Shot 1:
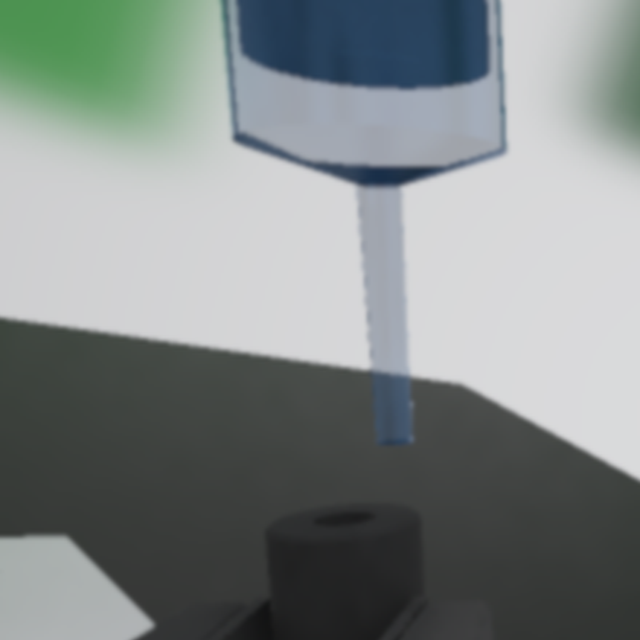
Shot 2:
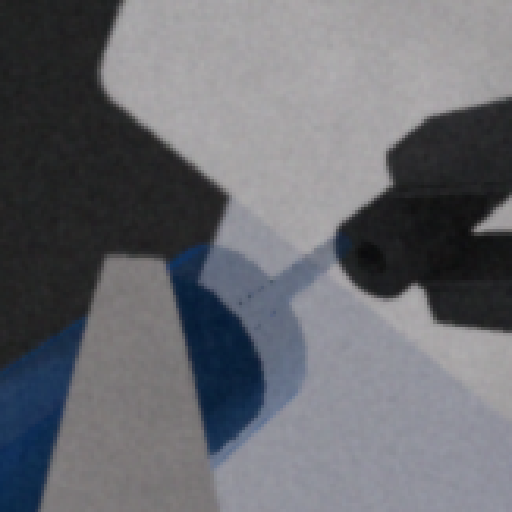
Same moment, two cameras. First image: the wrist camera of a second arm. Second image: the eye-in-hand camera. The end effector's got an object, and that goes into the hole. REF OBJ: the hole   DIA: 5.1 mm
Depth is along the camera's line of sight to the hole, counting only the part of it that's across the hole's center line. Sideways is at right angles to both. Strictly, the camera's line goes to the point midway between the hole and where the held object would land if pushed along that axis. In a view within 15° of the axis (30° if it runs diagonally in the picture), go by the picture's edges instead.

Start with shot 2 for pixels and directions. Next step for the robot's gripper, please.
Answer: Shift the object 4.0 mm down in the image and 4.3 mm away from the camera. Then push it straight in.
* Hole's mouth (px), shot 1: (345, 518)
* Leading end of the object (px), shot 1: (394, 442)
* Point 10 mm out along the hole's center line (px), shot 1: (337, 407)
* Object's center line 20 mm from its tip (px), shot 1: (380, 205)
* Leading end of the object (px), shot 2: (342, 242)
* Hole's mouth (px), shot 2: (370, 258)
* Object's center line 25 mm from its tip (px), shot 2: (232, 327)
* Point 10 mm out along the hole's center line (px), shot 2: (333, 289)
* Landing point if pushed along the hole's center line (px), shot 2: (369, 222)
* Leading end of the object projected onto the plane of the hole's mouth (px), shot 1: (399, 523)
